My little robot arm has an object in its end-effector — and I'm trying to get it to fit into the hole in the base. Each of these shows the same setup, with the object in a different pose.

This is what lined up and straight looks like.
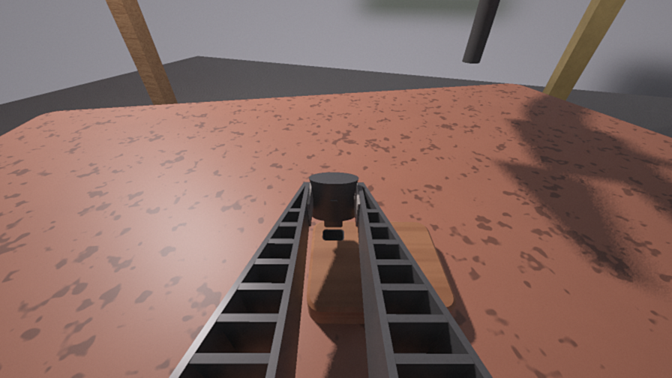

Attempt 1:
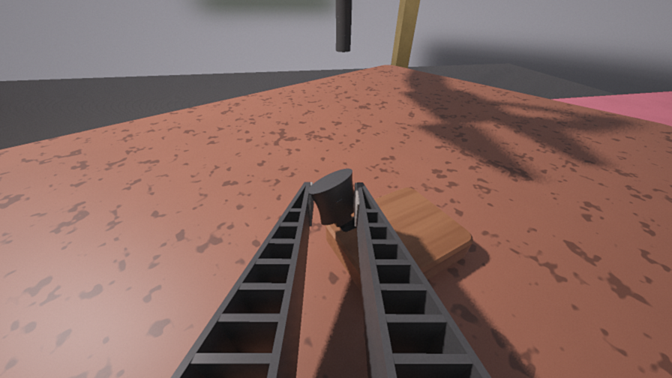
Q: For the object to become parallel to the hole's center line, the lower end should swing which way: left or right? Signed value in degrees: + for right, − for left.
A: -12
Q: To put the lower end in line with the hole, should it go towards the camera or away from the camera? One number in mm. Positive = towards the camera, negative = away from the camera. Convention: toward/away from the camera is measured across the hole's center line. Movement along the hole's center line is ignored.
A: -1
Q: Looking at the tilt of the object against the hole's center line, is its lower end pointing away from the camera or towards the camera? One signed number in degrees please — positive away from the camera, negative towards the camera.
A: +8
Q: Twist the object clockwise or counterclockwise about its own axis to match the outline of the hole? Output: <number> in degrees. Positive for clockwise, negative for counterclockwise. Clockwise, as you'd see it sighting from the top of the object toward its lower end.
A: -2
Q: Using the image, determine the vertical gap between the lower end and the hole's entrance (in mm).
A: 4 mm
